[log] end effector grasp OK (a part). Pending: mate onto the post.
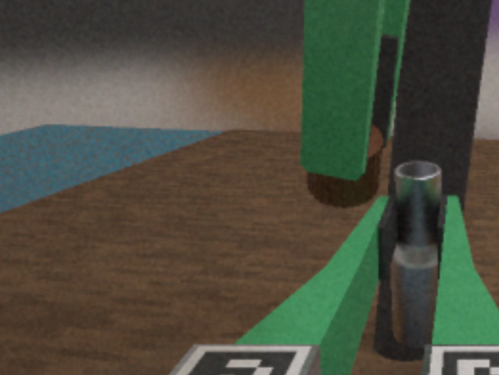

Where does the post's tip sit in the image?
(417, 169)

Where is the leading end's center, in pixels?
(343, 184)

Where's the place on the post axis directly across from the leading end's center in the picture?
(417, 159)

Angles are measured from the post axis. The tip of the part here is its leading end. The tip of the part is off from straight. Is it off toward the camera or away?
away

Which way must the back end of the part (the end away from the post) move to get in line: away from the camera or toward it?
Away from the camera

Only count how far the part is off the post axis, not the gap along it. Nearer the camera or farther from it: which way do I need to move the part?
Farther from it.

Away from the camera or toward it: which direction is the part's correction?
Away from the camera.

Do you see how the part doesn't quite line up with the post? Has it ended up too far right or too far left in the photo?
It's ended up too far left.

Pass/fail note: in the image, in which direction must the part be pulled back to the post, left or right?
Right

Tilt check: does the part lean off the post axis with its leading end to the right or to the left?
left

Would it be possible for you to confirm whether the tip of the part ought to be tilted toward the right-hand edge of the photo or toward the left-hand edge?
It ought to be tilted toward the right-hand edge.
